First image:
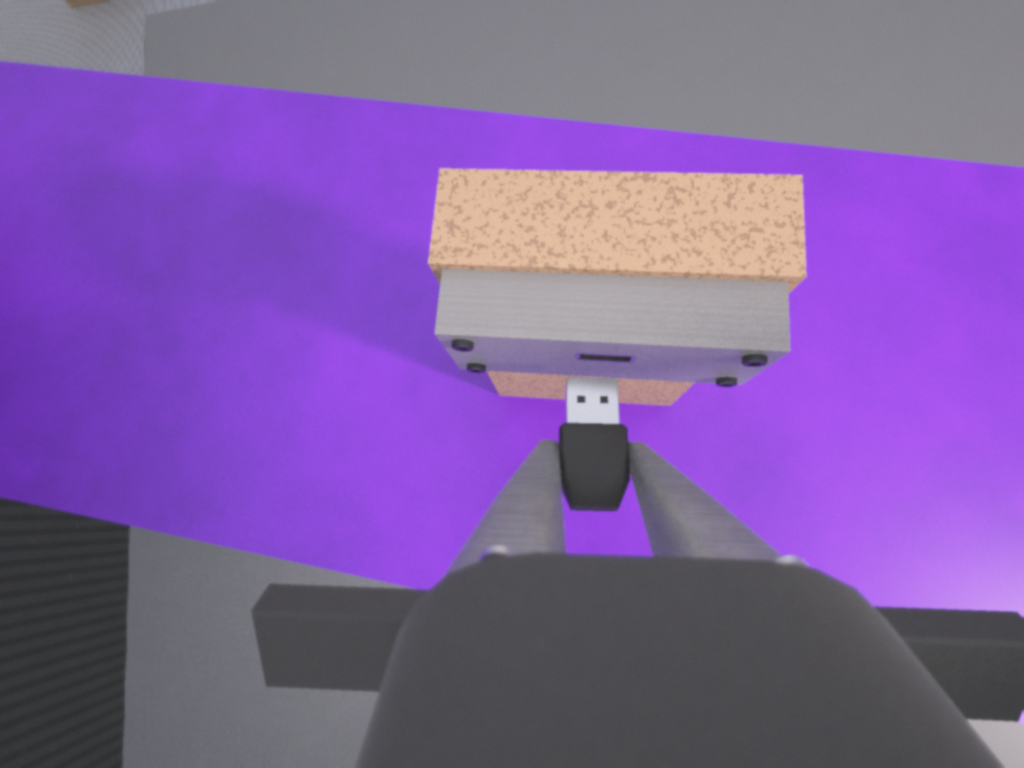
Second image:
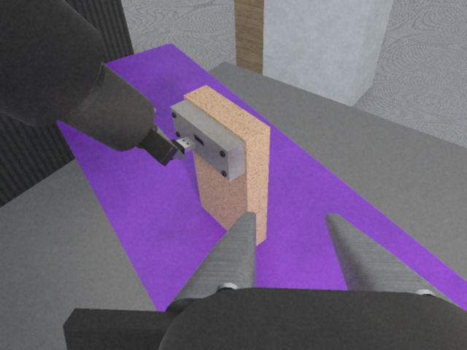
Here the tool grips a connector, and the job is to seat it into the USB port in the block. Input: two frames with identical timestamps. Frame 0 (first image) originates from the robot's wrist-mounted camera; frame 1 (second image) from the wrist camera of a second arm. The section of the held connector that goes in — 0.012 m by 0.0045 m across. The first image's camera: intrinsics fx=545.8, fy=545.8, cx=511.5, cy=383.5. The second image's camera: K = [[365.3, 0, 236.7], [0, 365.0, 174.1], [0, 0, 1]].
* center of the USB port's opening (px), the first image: x=604, y=357
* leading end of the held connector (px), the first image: x=591, y=381
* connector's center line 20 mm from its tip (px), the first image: x=593, y=462
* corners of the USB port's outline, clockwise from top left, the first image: x=579, y=353, x=632, y=356, x=629, y=361, x=579, y=359
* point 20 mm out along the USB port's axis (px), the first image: x=601, y=440
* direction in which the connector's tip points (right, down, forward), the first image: [0.04, -0.91, 0.41]
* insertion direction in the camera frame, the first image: [0.08, -0.97, 0.22]
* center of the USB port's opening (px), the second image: x=198, y=139
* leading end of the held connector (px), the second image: x=191, y=142
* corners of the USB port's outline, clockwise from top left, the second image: x=194, y=134, x=203, y=141, x=203, y=145, x=194, y=138
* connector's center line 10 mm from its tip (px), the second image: x=181, y=146
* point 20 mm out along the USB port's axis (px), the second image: x=178, y=151
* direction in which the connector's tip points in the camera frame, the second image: [0.72, -0.36, 0.60]
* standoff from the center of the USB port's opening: 6 mm
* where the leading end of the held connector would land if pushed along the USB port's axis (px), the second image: x=196, y=139
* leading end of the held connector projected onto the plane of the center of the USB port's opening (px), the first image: x=592, y=358

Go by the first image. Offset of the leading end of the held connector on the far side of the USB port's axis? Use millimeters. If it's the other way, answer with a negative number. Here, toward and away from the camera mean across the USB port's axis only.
1

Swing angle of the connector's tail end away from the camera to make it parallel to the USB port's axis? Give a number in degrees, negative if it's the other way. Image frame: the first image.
11

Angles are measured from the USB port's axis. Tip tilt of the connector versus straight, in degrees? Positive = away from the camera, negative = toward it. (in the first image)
+11°

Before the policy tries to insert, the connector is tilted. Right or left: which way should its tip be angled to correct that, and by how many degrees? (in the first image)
Right, 4 degrees

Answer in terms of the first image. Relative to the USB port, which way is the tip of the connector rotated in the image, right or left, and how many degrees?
Left, 4 degrees
